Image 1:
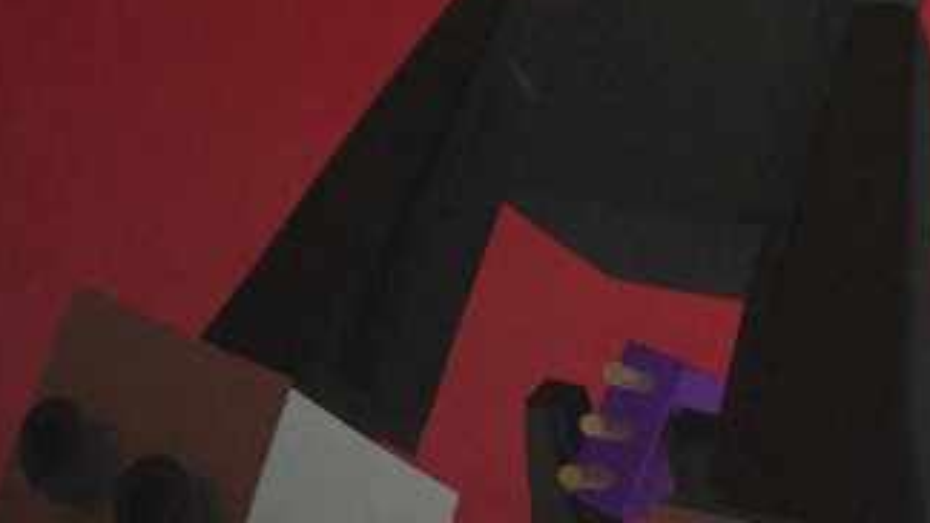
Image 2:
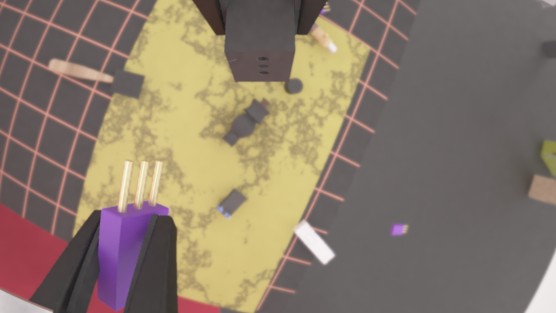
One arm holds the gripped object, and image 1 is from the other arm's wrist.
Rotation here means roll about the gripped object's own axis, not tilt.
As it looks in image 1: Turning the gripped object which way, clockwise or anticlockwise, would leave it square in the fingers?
anticlockwise
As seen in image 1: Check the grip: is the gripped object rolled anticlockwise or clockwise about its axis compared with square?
clockwise
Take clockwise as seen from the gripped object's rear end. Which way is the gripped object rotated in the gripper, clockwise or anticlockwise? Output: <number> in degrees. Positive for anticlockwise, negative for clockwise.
16
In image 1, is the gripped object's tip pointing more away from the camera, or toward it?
toward
